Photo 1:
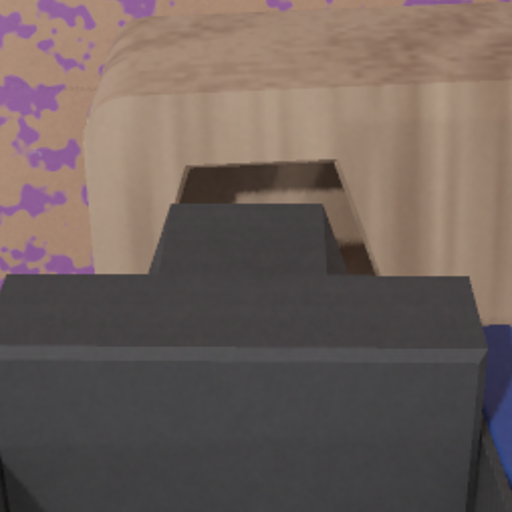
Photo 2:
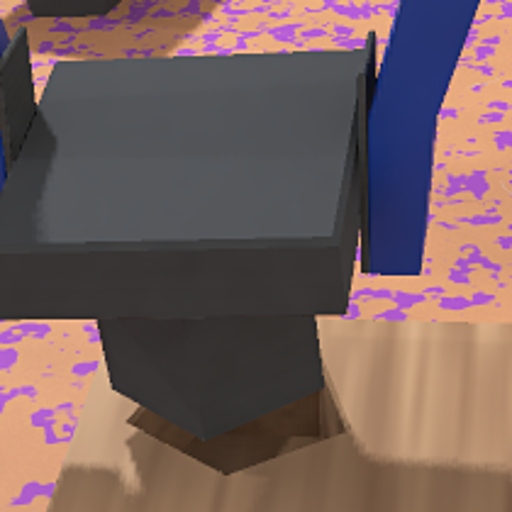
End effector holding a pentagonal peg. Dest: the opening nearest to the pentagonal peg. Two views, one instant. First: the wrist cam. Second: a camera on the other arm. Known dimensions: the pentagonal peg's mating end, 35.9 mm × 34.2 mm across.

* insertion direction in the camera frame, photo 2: [0.05, 0.82, 0.57]
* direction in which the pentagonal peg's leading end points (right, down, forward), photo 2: [0.13, 0.75, 0.65]
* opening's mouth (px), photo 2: (242, 404)
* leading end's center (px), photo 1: (248, 288)
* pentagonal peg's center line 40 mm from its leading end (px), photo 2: (187, 165)

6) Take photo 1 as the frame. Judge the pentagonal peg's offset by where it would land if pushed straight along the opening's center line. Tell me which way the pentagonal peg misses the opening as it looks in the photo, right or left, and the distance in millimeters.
Left, 2.9 millimeters

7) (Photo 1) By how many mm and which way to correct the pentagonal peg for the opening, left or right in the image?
2.9 mm right
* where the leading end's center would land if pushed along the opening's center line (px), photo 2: (225, 406)
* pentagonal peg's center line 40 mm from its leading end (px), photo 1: (237, 506)
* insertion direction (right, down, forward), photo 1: [-0.03, -0.30, 0.95]
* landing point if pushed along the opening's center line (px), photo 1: (247, 260)

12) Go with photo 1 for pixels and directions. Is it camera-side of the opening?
No.

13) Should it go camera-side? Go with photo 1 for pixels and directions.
Yes.
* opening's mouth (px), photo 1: (264, 255)
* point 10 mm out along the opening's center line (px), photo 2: (239, 355)
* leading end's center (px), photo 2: (222, 365)
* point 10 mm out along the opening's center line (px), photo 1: (267, 289)

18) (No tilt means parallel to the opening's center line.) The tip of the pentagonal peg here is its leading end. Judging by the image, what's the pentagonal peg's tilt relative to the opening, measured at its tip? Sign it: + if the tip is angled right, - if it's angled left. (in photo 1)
4°

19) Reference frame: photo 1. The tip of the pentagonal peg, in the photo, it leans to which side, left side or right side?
right

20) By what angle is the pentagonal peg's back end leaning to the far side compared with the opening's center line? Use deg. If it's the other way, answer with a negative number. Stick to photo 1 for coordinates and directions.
6
